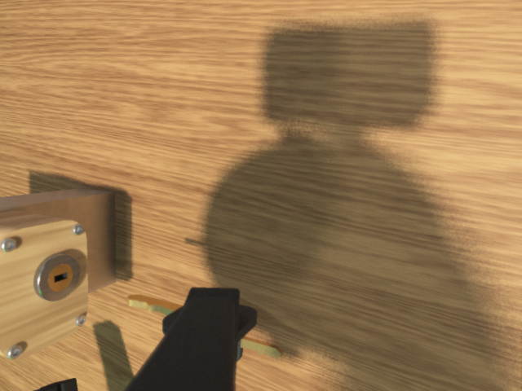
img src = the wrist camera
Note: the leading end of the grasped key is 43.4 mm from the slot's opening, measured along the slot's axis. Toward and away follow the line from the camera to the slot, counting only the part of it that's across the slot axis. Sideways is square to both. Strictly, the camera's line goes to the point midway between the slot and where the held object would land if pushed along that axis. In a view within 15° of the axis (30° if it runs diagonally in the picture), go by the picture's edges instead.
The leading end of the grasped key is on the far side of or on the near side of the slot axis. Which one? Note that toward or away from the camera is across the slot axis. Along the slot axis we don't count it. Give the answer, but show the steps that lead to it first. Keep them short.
Leading end at (128, 298), slot at (60, 277)
Gap along the axis ≈ 43.4 mm
Pushed straight in, it lands at (54, 278)
Its miss has a component of 5.6 px to the near side
Scale that way ≈ 1.85 px/mm
Offset = 5.6 / 1.85 = 3.0 mm
=> near side

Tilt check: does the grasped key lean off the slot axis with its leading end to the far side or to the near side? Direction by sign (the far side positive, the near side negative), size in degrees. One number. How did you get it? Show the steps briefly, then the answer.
Leading end at (128, 298)
50 mm back along its center line: (240, 328)
If it were straight, that would be at (240, 329)
The difference has a component of 0.0 px to the near side
At about 1.2 px/mm, that's 0.0 / 1.2 = 0.0 mm
Its rear end leans asin(0.0 / 50) = 0° that way
=> 0

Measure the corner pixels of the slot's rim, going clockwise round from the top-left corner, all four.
(53, 276), (67, 272), (67, 278), (54, 282)

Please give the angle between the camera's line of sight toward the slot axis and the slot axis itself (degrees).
41°

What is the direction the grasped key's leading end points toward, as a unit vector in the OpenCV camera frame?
[-0.90, -0.09, 0.42]

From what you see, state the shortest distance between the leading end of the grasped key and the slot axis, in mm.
3.2 mm
